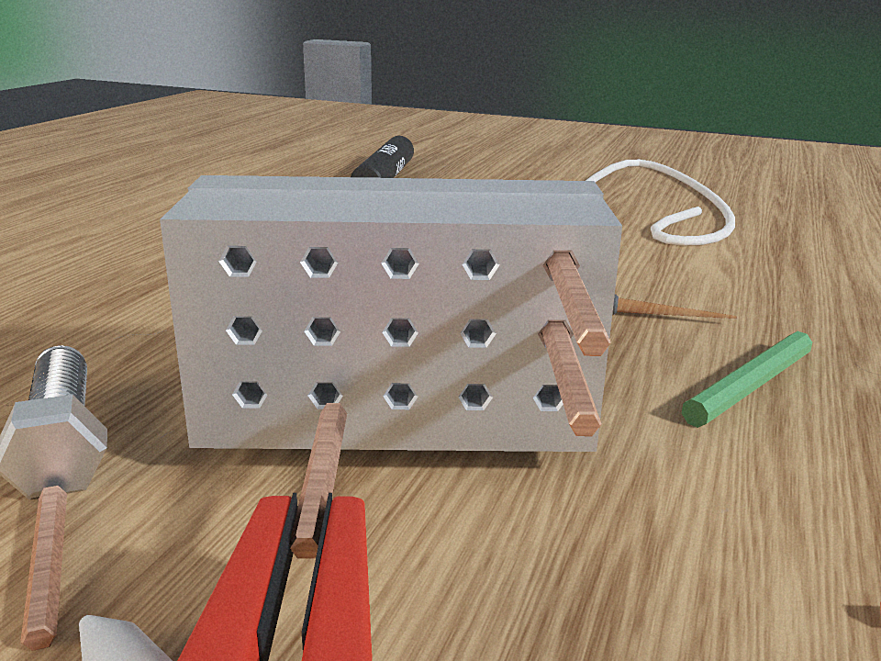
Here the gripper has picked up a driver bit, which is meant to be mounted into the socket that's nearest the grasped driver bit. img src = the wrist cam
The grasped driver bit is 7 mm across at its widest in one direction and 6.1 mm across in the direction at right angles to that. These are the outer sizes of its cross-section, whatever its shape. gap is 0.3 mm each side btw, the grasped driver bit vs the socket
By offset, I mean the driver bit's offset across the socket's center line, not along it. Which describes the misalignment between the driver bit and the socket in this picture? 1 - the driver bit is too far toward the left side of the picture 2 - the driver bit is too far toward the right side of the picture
2
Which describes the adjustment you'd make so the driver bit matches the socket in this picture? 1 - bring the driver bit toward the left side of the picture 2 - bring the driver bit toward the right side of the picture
1
